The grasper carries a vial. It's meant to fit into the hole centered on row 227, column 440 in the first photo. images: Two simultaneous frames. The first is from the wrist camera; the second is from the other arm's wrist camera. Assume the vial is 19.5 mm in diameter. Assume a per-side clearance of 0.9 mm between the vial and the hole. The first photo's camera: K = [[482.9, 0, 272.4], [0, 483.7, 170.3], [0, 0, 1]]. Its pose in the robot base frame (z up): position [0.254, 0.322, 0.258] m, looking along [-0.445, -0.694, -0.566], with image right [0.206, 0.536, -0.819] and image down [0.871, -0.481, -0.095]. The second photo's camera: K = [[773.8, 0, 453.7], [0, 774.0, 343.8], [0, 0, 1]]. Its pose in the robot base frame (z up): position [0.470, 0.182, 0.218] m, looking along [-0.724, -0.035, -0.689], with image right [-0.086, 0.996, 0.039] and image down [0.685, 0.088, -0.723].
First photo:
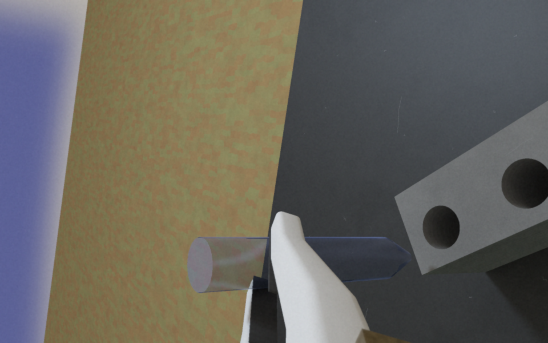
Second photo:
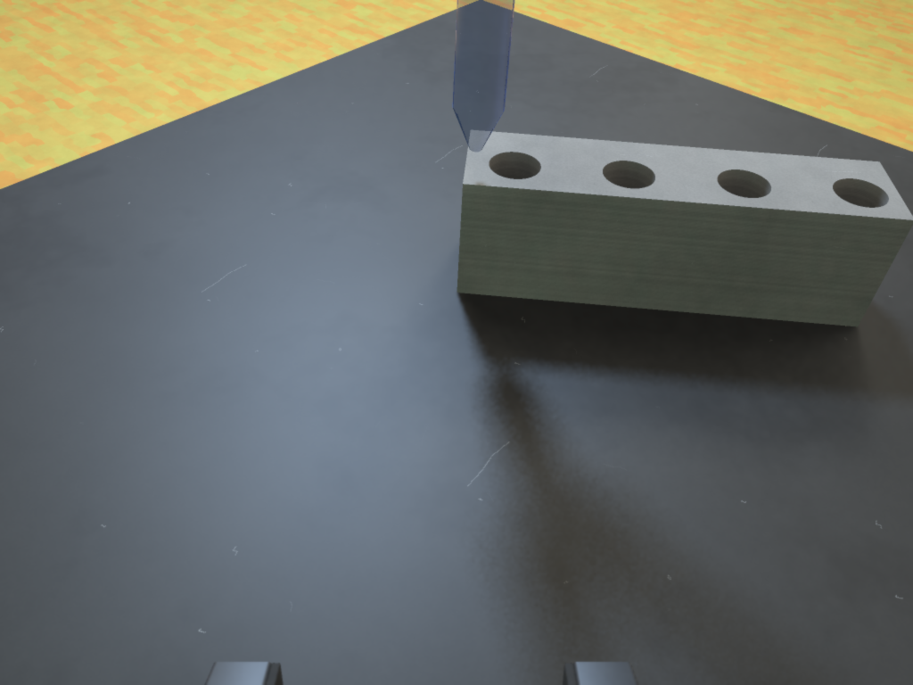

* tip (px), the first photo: (407, 257)
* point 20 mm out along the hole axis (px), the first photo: (413, 226)
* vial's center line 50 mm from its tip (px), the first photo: (331, 259)
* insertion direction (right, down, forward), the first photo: [0.82, 0.10, 0.57]
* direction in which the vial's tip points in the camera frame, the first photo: [0.81, 0.08, 0.58]
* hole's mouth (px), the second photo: (514, 165)
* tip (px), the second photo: (475, 148)
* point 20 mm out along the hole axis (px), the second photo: (519, 119)
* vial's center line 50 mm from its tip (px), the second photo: (484, 19)
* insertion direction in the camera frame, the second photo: [-0.04, 0.72, 0.69]
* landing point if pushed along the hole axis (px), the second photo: (474, 173)
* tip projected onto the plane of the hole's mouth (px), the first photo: (422, 256)
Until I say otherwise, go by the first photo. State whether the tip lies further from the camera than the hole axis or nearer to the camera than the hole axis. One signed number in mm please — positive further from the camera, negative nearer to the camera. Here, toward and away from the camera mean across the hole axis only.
11.2
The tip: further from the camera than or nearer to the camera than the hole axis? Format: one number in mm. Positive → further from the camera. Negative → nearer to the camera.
11.2
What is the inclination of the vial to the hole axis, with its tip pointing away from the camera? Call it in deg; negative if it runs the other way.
1
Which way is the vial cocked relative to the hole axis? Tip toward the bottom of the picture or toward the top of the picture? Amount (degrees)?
up, 1°
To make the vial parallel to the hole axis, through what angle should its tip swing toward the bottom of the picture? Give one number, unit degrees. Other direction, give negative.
1
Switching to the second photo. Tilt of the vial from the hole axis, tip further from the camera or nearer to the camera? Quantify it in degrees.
further, 1°
